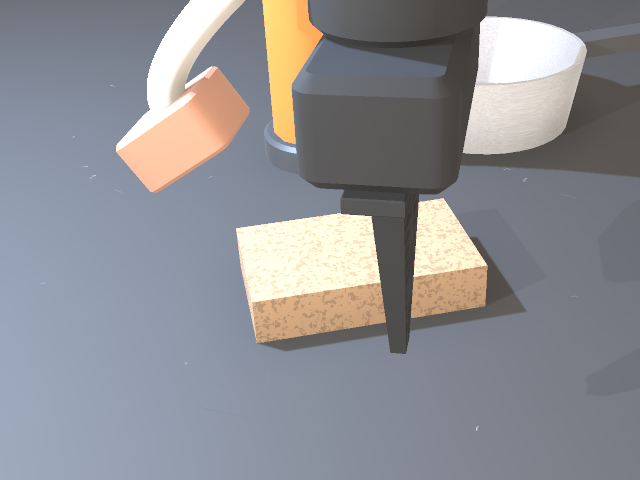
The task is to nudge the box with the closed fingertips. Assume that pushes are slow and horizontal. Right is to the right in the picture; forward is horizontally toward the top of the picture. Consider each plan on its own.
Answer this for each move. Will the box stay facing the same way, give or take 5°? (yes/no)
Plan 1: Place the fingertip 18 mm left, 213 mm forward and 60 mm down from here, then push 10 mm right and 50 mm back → no
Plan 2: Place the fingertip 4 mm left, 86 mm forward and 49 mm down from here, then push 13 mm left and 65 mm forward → yes
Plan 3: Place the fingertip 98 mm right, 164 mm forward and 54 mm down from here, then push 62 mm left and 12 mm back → yes
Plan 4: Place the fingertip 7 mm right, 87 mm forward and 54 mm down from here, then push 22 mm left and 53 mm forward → yes
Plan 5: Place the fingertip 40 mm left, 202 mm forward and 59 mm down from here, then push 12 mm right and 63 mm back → no
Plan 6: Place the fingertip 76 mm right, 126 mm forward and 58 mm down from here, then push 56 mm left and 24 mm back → no
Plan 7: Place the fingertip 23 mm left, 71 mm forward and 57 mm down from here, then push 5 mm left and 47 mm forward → no
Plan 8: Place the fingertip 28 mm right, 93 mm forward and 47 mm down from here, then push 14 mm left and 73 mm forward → no
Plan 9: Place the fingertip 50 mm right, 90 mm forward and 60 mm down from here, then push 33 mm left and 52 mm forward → no
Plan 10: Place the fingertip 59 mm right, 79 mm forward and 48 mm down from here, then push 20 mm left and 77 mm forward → no
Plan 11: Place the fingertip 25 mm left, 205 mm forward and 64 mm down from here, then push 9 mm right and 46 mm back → yes
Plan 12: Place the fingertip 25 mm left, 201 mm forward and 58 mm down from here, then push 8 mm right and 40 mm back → yes
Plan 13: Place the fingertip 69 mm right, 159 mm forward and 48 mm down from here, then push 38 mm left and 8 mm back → yes
